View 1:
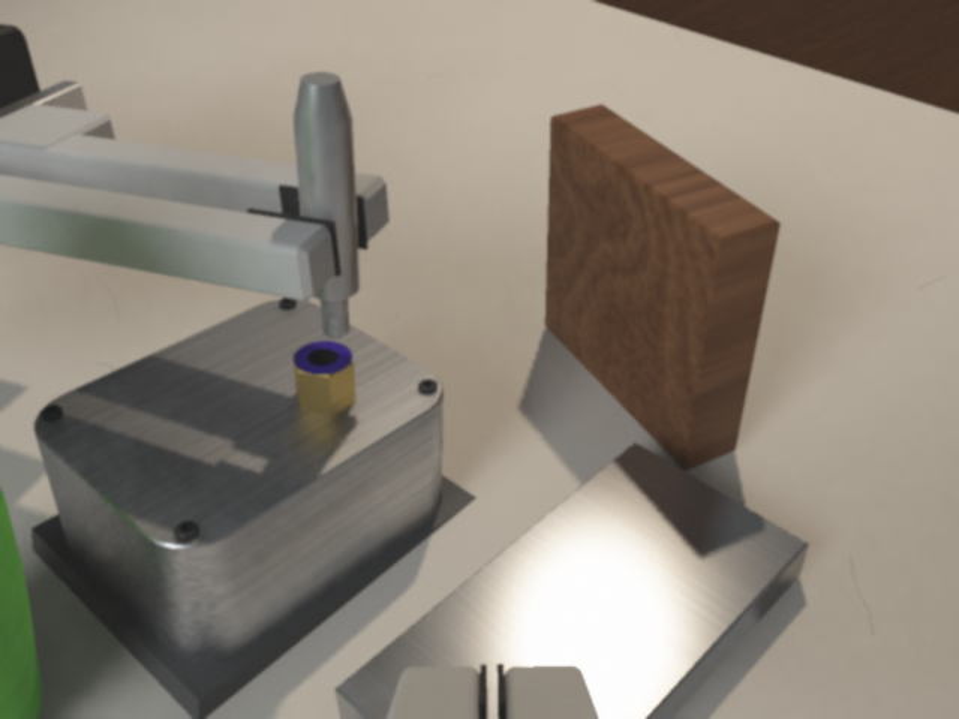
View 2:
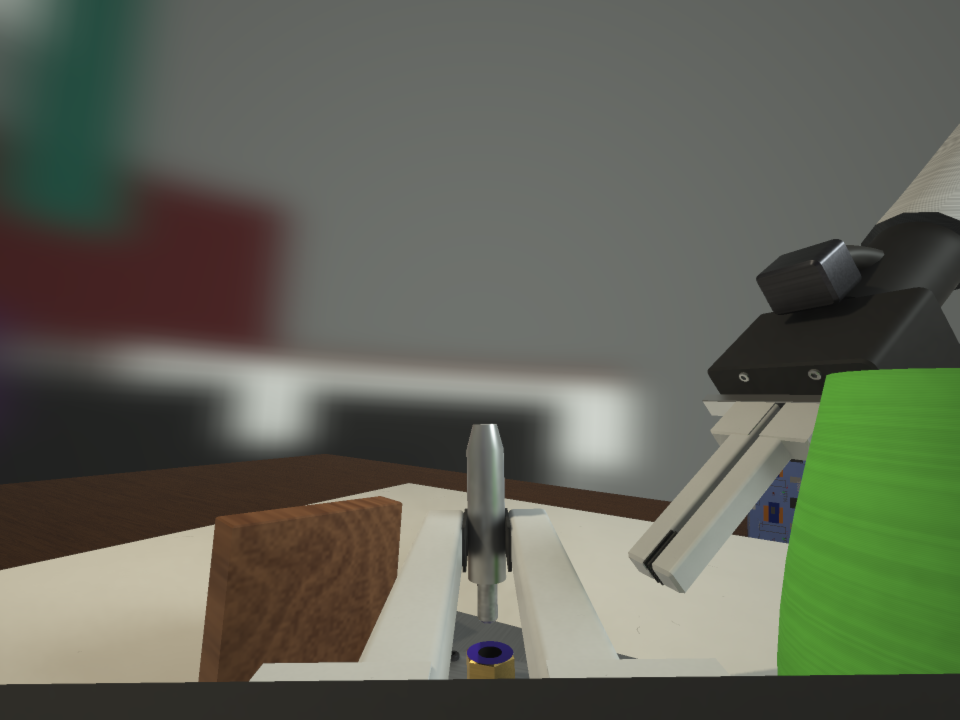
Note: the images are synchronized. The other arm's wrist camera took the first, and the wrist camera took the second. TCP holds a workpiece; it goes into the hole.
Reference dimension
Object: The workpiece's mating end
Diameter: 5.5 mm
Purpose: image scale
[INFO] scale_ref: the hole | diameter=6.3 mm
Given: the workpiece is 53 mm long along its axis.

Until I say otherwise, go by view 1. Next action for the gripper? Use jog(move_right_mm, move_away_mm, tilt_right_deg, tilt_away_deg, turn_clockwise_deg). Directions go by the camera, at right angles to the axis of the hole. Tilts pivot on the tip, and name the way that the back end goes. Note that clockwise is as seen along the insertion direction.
jog(-3.0, 1.2, 0, 0, 0)
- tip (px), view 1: [336, 333]
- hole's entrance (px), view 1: [322, 357]
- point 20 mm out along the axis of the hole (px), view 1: [316, 273]
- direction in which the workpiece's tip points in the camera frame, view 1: [-0.03, 0.82, 0.57]
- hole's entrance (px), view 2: [490, 652]
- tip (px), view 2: [487, 620]
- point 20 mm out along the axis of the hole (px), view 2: [488, 572]
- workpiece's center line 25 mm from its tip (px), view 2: [486, 524]
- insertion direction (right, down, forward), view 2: [0.01, 0.99, -0.12]
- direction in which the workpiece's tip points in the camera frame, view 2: [0.01, 0.99, -0.12]
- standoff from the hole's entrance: 7 mm
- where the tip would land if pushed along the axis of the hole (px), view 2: [488, 646]
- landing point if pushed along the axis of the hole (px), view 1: [337, 359]
